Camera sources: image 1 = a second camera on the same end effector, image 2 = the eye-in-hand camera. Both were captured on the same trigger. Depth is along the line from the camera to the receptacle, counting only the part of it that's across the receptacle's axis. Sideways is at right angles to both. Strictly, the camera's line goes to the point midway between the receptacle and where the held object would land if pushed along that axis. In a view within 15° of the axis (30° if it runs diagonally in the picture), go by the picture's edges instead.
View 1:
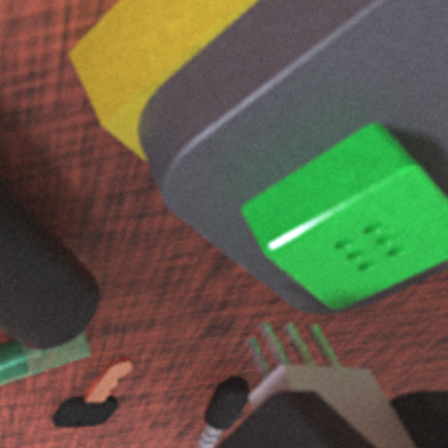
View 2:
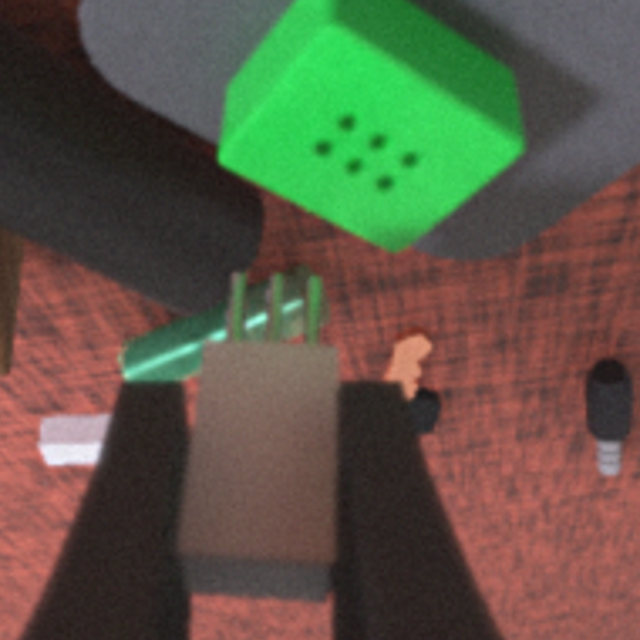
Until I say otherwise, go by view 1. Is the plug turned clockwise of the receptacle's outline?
No.
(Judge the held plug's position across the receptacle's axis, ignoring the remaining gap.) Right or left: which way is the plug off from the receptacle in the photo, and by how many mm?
Left, 14 mm
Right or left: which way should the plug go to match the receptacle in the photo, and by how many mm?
Right, 14 mm
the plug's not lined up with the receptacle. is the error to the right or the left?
to the left
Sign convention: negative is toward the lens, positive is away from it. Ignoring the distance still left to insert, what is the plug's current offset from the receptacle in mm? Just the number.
2
